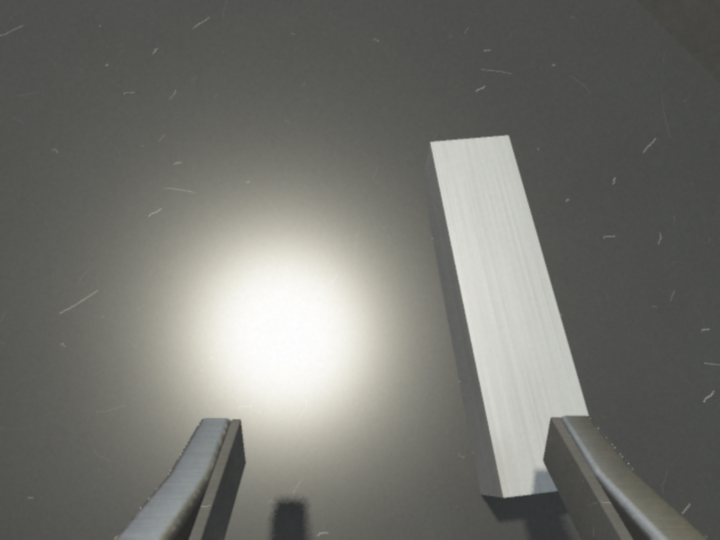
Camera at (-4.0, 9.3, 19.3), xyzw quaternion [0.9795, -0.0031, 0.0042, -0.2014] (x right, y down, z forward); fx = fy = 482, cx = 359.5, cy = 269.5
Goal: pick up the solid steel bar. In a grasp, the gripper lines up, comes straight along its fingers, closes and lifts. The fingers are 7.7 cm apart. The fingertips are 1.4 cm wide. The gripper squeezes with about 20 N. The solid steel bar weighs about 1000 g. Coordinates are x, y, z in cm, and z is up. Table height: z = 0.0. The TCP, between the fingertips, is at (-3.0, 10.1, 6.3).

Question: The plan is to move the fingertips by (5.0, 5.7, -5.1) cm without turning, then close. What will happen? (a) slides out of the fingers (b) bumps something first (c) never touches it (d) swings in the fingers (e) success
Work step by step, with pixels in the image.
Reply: Open fingertips: (409, 297) and (601, 296)
Their height above the table: 1.2 cm
Way in: clear.
The fingers overlap it by 3.3 cm from their tips.
Width at the pads: 3.5 cm
Once gripped, the pads press on it head-on.
Weight: about 1000 g
Center of mass: (495, 301)
The pads can hold that.
Answer: e

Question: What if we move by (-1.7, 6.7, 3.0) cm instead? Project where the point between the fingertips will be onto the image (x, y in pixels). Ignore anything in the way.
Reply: (327, 149)

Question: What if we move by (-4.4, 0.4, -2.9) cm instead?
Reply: (248, 433)

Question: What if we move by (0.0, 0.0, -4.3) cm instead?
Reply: (385, 448)

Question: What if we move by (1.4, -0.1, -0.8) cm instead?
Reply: (446, 444)
